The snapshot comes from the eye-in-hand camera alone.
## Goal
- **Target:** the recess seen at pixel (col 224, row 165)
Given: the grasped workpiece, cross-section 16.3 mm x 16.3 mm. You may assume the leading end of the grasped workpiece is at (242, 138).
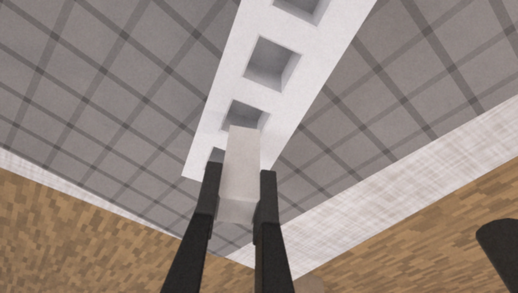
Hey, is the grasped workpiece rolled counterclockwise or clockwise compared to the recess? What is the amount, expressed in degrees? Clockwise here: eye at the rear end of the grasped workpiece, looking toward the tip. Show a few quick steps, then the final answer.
Across its tip, its midline runs from (229, 136) to (255, 140)
Matched to the recess, that would run from (230, 134) to (254, 142)
So it's rolled about 12° counterclockwise
Answer: 12 deg counterclockwise
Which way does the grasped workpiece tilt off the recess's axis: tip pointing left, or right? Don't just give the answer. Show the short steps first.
Tip at (242, 138)
50 mm back along its center line: (236, 210)
If it were straight, that would be at (230, 212)
The difference has a component of 5.1 px right
At about 2.46 px/mm, that's 5.1 / 2.46 = 2.1 mm
Its rear end leans asin(2.1 / 50) = 2° that way, so its tip points left
Answer: Left
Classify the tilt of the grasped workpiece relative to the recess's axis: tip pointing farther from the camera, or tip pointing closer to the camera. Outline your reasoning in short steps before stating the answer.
If it were straight, the grasped workpiece would be seen about 38° from end-on
It's seen about 36° from end-on
Its rear end leans 38 - 36 = 2° closer to the camera, so its tip points farther from the camera
Answer: Farther
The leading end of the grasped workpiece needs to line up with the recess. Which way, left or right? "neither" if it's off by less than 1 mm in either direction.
Left
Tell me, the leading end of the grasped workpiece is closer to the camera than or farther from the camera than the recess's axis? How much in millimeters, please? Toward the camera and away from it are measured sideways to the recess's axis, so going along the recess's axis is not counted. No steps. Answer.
33.7 mm closer
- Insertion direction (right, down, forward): [0.06, -0.62, 0.78]
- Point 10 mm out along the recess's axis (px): (222, 176)
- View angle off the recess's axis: 44 deg
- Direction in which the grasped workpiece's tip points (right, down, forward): [0.01, -0.60, 0.80]
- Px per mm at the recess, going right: 1.5
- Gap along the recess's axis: 11.6 mm
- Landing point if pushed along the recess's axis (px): (244, 126)
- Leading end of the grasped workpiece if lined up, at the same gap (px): (221, 177)
